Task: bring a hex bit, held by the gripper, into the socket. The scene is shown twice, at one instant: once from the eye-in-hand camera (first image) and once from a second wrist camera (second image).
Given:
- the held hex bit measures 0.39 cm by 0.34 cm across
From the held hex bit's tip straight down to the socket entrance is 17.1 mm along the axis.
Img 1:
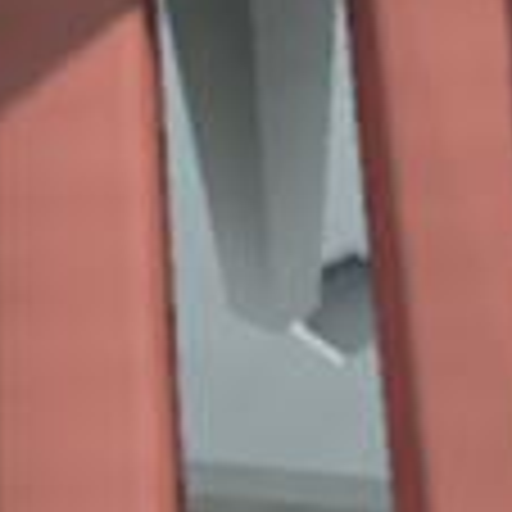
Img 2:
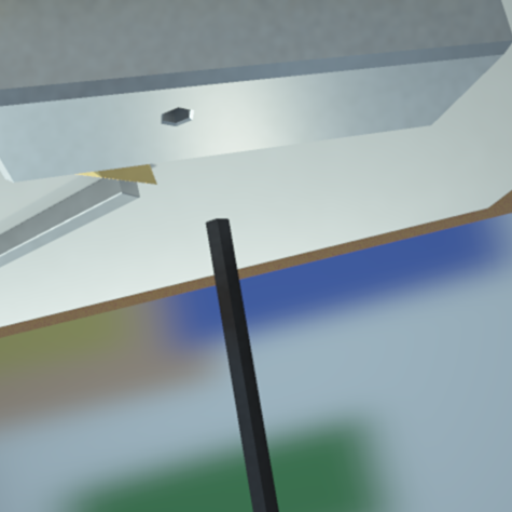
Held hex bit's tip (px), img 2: (217, 221)
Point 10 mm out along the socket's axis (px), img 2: (192, 180)

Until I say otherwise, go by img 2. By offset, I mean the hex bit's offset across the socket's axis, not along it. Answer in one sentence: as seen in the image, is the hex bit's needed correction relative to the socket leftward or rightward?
Its needed correction is leftward.

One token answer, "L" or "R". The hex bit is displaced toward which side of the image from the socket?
R
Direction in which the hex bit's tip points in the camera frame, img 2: [-0.17, -0.98, 0.13]
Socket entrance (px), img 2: (177, 117)
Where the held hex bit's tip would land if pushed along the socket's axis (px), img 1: (302, 334)
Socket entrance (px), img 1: (348, 303)
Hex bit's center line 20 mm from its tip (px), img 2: (240, 362)
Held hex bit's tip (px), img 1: (272, 284)
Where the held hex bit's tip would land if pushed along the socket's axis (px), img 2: (190, 110)
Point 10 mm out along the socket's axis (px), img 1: (335, 273)

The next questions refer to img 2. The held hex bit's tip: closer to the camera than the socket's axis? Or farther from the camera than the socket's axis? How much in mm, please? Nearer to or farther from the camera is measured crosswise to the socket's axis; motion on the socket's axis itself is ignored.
1 mm closer

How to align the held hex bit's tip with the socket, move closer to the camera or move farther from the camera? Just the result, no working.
Farther
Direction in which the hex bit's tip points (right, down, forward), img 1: [0.00, 0.12, 0.99]

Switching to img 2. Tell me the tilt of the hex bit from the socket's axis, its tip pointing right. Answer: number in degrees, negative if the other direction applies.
+4

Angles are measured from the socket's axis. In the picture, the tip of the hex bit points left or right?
right
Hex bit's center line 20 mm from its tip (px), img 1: (266, 205)

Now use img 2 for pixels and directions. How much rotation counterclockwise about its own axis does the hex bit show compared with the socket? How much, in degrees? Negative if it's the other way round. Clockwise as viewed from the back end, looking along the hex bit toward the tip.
+10

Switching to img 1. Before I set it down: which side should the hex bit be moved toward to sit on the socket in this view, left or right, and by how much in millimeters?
Right, 2 millimeters

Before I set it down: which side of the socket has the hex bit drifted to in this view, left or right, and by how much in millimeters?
Left, 2 millimeters
